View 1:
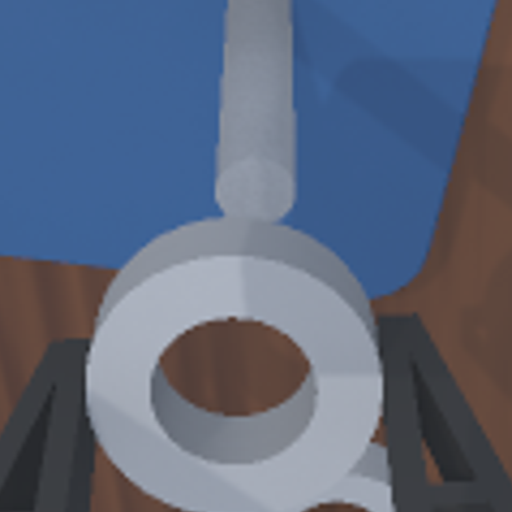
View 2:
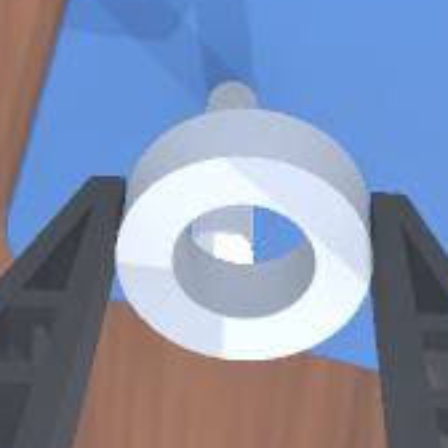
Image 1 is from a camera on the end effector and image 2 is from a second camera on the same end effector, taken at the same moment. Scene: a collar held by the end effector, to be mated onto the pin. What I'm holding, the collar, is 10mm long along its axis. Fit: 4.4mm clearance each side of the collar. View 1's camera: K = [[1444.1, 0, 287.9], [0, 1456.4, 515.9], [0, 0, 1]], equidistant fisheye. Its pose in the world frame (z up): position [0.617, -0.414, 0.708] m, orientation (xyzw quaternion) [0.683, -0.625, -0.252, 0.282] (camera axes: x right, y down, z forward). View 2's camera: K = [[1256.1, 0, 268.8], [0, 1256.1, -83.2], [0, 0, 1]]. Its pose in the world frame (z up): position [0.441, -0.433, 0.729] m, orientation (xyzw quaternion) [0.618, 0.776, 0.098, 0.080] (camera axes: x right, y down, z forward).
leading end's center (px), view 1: (235, 347)
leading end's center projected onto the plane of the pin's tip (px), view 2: (248, 172)
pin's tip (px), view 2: (220, 257)
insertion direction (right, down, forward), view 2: [0.00, -0.25, 0.97]
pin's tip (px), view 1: (255, 192)
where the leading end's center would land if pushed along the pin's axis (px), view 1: (237, 290)
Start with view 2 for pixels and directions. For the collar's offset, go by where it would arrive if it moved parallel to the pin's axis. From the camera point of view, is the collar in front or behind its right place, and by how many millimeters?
In front, 13.3 mm
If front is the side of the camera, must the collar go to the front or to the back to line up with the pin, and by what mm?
To the back, 13.3 mm.
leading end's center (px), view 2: (247, 209)
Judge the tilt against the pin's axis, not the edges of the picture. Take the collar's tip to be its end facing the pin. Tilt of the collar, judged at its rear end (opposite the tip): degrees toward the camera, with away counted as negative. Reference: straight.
-10°
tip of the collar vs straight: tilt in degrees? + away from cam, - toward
-10°
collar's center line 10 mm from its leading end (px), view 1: (233, 391)
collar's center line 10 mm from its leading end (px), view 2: (243, 260)
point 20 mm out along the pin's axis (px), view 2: (214, 338)
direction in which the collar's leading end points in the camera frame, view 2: [0.03, -0.42, 0.91]
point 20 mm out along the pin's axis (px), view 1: (253, 297)
